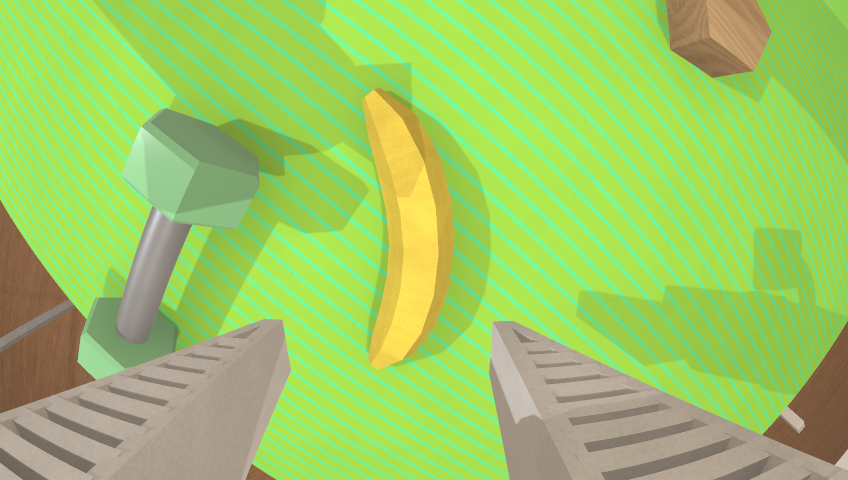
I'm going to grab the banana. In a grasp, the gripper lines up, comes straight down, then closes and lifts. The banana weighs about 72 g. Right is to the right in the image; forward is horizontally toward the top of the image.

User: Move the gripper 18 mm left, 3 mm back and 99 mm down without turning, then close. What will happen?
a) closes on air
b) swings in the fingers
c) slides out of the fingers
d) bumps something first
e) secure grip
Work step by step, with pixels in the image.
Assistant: Open fingertips: (320, 251) and (420, 251)
Their height above the table: 17 mm
Way in: a finger hits the banana at (420, 252).
Answer: d
